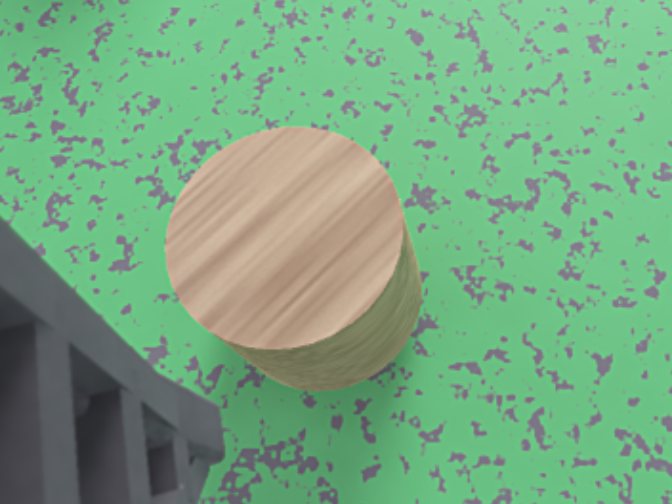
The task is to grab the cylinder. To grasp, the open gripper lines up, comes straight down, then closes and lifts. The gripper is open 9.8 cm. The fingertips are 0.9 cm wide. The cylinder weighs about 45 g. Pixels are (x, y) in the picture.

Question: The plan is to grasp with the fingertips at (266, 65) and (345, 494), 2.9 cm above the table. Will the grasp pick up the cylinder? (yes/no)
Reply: yes
